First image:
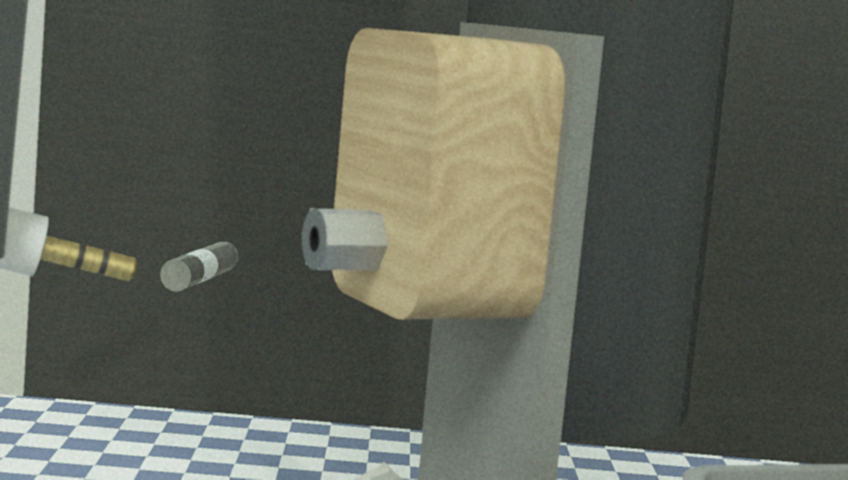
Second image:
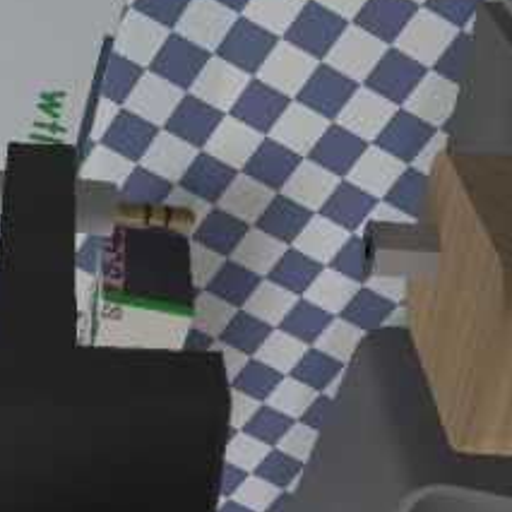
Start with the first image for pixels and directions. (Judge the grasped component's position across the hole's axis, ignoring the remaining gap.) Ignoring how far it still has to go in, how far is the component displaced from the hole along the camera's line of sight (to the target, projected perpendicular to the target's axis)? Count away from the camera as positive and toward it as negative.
+1 mm

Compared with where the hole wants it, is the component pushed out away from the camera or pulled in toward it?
Pushed out

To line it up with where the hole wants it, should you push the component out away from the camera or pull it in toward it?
Pull in

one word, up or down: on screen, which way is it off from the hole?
down

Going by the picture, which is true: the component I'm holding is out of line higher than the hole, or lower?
lower

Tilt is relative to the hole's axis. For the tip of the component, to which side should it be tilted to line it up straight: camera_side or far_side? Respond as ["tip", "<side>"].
["tip", "far_side"]

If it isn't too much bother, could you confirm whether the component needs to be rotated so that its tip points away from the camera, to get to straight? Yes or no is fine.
Yes

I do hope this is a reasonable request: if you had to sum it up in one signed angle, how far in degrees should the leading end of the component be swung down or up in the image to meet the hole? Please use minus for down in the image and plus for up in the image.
+14°

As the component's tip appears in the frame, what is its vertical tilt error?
Tip tilted down
